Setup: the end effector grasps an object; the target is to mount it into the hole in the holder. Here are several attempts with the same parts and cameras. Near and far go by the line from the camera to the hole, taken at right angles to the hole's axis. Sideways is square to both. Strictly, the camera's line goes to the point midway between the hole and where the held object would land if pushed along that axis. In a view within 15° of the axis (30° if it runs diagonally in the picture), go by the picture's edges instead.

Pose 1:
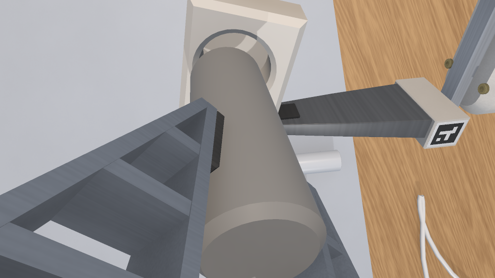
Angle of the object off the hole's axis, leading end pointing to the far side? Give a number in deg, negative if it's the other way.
2
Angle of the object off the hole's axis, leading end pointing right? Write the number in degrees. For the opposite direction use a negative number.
-8
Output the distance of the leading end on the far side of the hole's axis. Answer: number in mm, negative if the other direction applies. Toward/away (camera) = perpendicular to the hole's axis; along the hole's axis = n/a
2
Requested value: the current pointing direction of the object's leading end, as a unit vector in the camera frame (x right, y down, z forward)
[-0.14, -0.60, 0.79]

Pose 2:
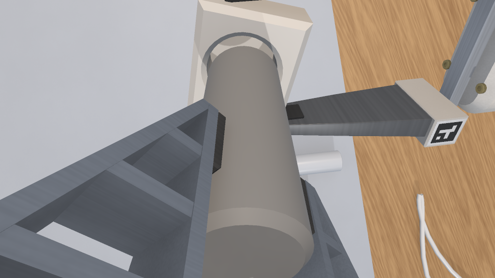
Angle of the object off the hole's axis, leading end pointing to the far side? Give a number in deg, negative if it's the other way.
0
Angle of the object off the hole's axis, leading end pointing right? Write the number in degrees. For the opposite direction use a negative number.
0
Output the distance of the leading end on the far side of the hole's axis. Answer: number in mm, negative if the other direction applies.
0
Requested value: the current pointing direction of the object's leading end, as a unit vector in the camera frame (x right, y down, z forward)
[-0.02, -0.62, 0.79]

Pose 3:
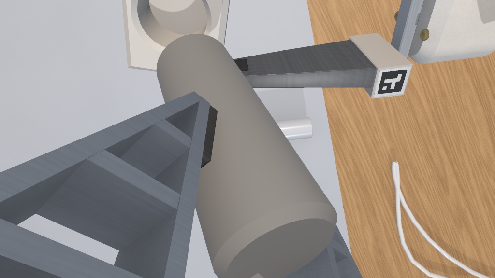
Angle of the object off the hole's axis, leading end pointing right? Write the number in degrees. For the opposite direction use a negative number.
-20
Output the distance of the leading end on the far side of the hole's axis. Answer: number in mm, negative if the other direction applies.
3
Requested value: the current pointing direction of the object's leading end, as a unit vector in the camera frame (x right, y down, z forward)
[-0.35, -0.64, 0.68]

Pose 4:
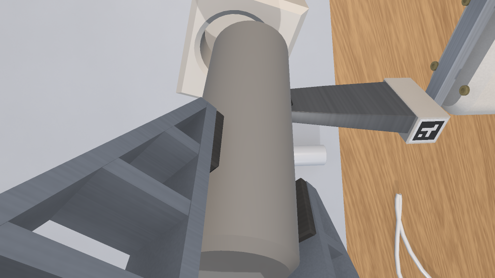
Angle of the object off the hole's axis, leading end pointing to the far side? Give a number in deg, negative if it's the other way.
-11
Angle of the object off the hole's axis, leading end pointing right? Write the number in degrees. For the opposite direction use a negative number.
3
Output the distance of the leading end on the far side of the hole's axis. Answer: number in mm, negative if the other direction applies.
-5
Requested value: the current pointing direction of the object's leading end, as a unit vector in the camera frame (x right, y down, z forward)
[0.05, -0.77, 0.64]

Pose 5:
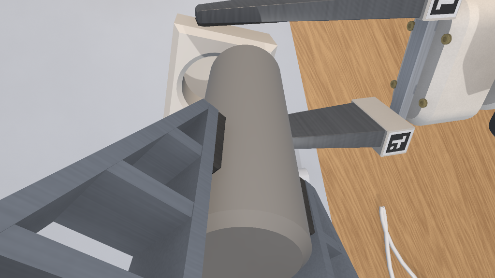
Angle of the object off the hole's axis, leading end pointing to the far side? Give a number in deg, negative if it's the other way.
-5
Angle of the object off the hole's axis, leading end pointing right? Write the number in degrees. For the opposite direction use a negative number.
8
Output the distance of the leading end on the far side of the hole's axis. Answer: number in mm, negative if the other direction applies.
-8
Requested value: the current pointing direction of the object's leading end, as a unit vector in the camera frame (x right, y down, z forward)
[0.00, -0.63, 0.78]

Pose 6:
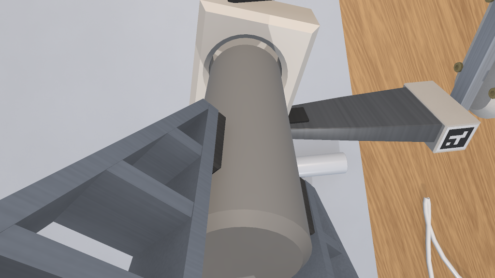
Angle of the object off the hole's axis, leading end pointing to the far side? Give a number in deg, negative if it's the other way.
0
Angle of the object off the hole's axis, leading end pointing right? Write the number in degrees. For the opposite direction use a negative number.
0
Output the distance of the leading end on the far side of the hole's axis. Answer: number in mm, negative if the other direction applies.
0
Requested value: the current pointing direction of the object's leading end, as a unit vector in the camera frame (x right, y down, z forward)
[0.00, -0.63, 0.78]

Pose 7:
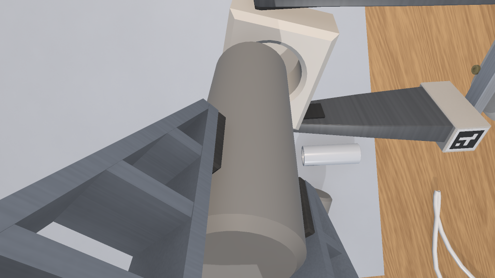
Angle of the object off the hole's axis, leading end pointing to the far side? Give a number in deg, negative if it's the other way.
2
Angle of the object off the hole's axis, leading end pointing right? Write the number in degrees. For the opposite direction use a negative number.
-1
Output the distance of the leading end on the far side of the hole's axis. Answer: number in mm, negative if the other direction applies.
-7
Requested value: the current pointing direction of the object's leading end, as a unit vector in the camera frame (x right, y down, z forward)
[0.04, -0.65, 0.76]

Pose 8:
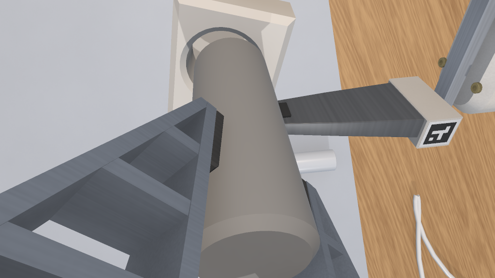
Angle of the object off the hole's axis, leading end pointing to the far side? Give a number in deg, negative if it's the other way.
-2
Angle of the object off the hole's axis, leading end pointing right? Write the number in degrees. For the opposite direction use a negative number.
-6
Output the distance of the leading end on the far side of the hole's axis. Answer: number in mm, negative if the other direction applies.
-1
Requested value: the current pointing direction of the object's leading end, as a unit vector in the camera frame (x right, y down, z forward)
[-0.10, -0.66, 0.74]
